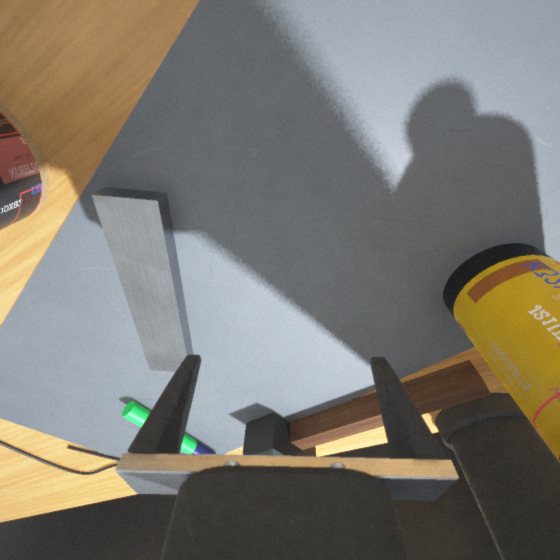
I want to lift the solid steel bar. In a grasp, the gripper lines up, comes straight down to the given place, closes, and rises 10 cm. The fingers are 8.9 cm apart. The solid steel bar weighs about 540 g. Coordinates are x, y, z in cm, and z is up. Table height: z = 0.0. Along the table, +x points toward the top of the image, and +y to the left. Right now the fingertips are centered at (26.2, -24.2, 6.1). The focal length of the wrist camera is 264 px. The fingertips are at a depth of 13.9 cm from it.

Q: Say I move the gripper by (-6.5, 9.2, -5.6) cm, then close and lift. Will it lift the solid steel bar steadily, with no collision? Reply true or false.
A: false

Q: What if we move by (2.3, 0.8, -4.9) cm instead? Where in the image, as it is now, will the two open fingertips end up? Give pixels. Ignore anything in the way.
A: (202, 270) and (345, 270)

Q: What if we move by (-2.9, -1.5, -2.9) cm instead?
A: (241, 350) and (372, 351)

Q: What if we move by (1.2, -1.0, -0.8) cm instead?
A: (220, 330) and (390, 332)

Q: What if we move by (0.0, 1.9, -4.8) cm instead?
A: (191, 298) and (323, 299)

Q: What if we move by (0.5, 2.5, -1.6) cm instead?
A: (163, 328) and (320, 330)

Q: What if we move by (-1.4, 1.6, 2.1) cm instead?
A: (163, 411) and (343, 414)

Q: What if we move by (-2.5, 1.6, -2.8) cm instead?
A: (194, 346) and (327, 348)

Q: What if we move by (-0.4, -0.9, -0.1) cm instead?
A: (219, 361) and (385, 363)
